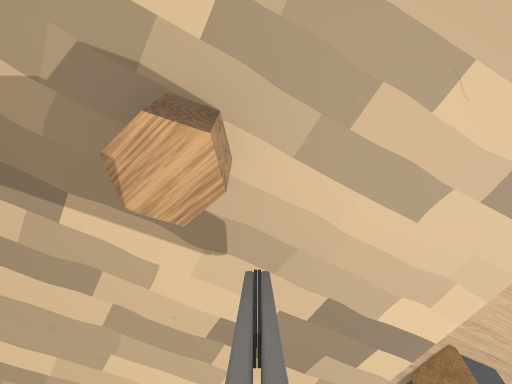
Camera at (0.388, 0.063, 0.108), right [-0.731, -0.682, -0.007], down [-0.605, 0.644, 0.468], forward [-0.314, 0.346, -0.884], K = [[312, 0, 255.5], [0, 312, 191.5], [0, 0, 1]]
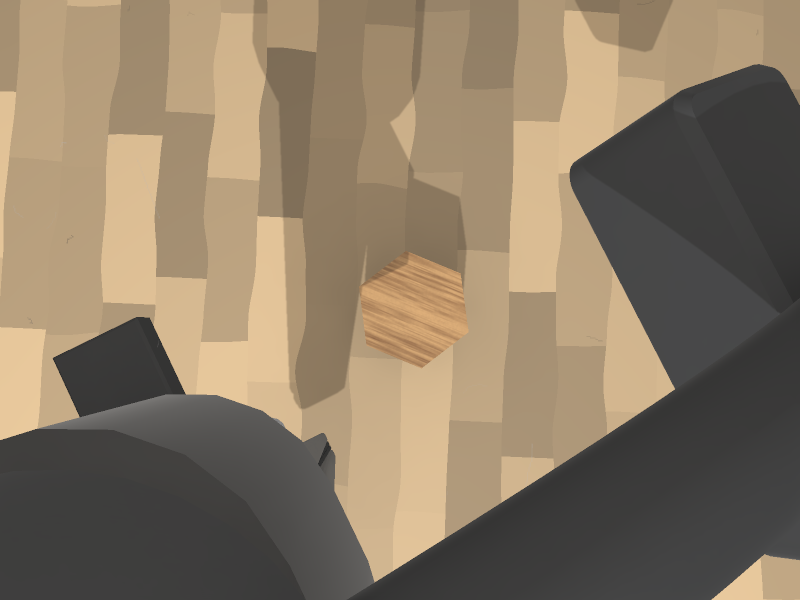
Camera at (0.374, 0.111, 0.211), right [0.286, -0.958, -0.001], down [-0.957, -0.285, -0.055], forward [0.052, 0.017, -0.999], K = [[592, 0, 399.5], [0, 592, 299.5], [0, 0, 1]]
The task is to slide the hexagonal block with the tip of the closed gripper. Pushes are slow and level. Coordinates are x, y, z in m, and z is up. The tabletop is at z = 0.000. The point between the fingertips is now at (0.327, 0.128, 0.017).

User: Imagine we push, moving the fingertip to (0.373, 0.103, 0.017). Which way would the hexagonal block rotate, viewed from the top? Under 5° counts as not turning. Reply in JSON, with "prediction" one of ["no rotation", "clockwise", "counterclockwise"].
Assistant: {"prediction": "counterclockwise"}

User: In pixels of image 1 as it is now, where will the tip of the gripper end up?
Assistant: (207, 167)

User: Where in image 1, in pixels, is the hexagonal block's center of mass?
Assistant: (175, 157)

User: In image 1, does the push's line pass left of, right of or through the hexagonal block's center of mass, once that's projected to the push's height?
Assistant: Right of it

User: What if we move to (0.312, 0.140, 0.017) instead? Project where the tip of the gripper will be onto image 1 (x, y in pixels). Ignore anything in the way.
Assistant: (264, 319)
